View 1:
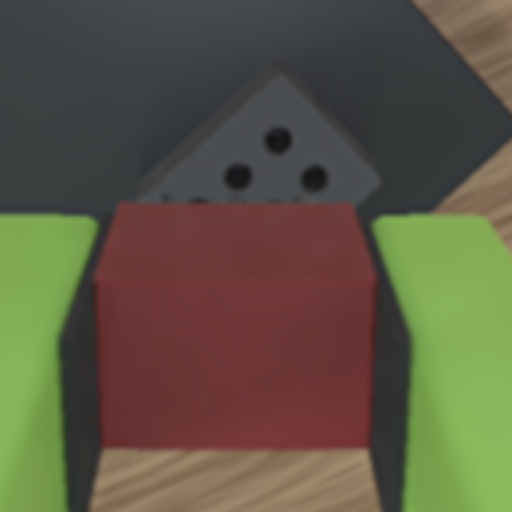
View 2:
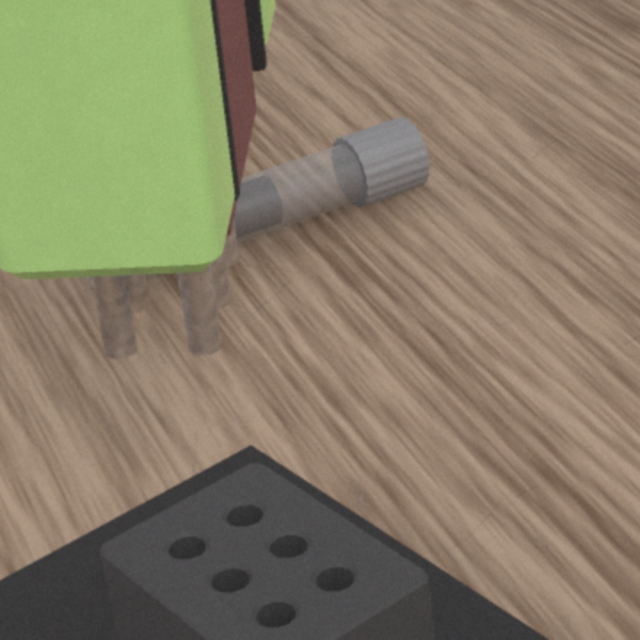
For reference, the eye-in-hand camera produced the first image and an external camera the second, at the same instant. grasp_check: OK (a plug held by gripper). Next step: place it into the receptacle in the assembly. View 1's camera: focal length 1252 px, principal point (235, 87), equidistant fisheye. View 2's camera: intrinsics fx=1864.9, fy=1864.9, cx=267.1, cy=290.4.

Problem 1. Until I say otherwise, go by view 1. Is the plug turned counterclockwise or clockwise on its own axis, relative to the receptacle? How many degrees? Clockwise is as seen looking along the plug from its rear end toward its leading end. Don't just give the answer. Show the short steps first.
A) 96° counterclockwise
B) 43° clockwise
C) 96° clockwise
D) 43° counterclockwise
Across its leading end, its midline runs from (159, 238) to (310, 238)
Matched to the receptacle, that would run from (180, 286) to (291, 188)
So it's rolled about 43° clockwise
Answer: B
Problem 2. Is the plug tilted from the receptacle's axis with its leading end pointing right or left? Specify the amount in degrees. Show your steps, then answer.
Leading end at (235, 238)
30 mm back along its center line: (235, 329)
If it were straight, that would be at (240, 325)
The difference has a component of 5.0 px left
At about 10.28 px/mm, that's 5.0 / 10.28 = 0.5 mm
Its rear end leans asin(0.5 / 30) = 1° that way, so its leading end points right
Answer: right, 1°
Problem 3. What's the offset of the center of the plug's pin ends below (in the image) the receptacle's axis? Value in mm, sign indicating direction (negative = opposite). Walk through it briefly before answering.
Leading end at (235, 238), receptacle at (257, 196)
Gap along the axis ≈ 35.0 mm
Pushed straight in, it lands at (231, 171)
Its miss has a component of 25.1 px up in the image
Scale that way ≈ 6.56 px/mm
Offset = 25.1 / 6.56 = 3.8 mm
Answer: -3.8
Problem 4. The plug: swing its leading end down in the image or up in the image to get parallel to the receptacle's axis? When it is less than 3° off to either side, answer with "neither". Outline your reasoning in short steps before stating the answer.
Leading end at (235, 238)
30 mm back along its center line: (235, 329)
If it were straight, that would be at (240, 325)
The difference has a component of 4.5 px down in the image
At about 9.57 px/mm, that's 4.5 / 9.57 = 0.5 mm
Its rear end leans asin(0.5 / 30) = 1° that way, so its leading end points up in the image
Answer: neither
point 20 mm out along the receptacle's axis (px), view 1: (262, 234)
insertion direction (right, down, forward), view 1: [-0.02, -0.16, 0.99]
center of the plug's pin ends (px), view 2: (173, 303)
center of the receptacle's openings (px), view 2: (259, 560)
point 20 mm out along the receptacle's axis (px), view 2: (236, 406)
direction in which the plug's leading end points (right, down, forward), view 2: [0.10, 0.85, 0.51]
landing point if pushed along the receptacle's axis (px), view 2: (220, 584)
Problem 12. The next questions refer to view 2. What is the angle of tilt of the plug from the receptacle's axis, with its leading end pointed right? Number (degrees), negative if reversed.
-1
